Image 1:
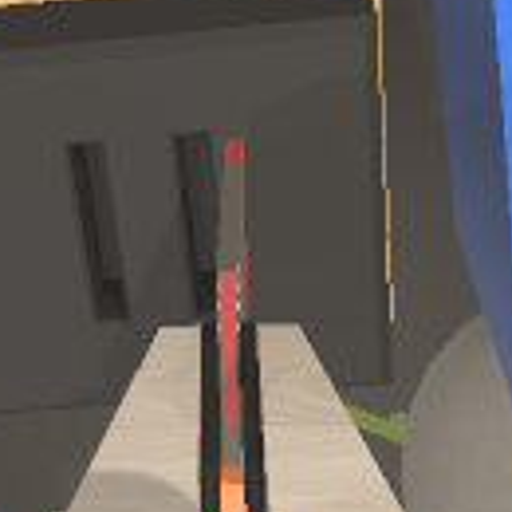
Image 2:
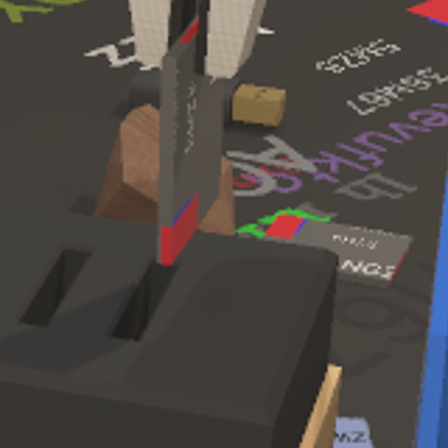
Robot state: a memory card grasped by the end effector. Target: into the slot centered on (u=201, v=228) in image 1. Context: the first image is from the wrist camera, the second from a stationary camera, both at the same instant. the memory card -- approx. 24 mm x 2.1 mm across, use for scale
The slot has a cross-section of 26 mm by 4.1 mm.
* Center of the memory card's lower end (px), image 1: (236, 228)
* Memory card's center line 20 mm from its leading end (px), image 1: (231, 313)
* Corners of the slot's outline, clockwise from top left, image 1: (173, 137), (206, 134), (226, 312), (196, 315)
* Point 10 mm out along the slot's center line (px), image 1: (199, 263)
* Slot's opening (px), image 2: (144, 296)
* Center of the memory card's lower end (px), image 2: (189, 229)
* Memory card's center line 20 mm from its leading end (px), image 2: (192, 104)
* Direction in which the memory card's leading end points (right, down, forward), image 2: [0.07, 0.87, 0.49]
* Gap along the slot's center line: 9.9 mm
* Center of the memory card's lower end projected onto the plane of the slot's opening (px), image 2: (185, 288)
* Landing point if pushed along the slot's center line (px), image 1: (236, 194)
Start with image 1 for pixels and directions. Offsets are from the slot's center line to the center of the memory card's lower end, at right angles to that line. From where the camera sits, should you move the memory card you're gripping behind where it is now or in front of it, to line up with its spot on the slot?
Behind
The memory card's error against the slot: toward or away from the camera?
Toward
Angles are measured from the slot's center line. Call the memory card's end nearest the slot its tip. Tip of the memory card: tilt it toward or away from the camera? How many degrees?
Away, 2°
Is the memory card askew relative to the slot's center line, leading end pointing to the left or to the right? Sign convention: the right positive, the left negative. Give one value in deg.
1
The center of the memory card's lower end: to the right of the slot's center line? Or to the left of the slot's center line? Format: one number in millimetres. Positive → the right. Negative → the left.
4.5
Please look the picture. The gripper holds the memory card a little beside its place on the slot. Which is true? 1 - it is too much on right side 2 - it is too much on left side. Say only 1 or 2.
1
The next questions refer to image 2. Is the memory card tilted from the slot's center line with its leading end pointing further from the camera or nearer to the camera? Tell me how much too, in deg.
Further, 1 deg
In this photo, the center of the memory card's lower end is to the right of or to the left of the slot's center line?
Right
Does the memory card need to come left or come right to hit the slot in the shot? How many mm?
Left, 5.9 mm
